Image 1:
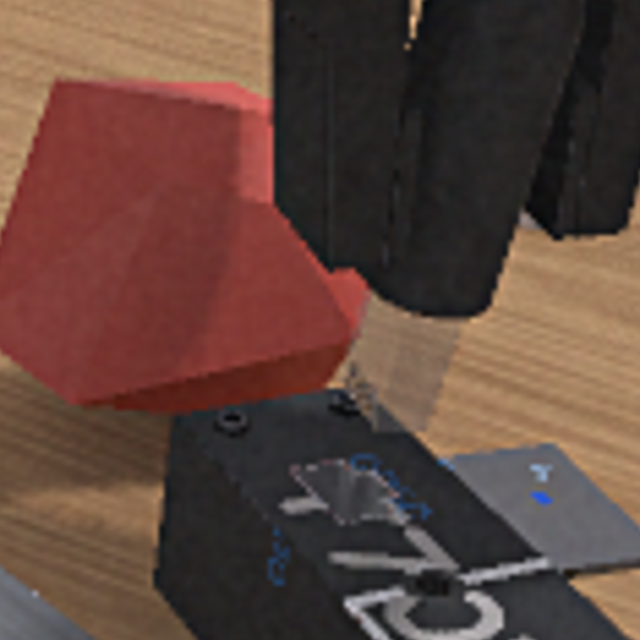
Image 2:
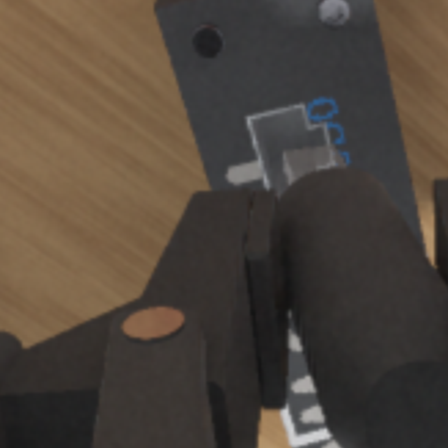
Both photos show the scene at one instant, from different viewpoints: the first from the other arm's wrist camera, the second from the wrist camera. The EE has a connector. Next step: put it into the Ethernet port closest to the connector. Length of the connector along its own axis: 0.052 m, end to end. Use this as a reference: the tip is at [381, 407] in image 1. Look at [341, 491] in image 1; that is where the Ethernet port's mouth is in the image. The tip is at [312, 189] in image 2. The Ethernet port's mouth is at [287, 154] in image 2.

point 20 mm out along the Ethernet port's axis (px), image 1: [371, 337]
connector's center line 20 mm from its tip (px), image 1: [432, 242]
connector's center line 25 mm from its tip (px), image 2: [351, 275]
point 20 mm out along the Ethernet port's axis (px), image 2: [295, 212]
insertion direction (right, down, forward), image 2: [-0.15, -0.44, 0.88]
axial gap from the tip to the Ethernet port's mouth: 1.14 cm
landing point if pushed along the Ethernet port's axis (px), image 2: [306, 158]
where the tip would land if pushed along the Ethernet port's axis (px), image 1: [364, 493]

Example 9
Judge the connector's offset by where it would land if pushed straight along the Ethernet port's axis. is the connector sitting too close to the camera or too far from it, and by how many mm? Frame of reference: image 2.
too far from the camera, 1.0 mm

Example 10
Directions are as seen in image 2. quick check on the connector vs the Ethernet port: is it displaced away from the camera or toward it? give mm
away from the camera, 1.0 mm

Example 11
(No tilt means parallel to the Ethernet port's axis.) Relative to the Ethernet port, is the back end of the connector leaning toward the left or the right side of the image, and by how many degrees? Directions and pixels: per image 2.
Toward the right side, 6 degrees

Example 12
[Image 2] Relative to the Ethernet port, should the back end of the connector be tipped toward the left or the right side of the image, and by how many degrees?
Toward the left side, 6 degrees

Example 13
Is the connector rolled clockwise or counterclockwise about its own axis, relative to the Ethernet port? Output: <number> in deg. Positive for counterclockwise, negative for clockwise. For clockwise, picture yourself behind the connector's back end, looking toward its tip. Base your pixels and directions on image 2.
-9

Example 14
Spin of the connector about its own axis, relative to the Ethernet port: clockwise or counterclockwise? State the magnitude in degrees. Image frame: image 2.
9° clockwise
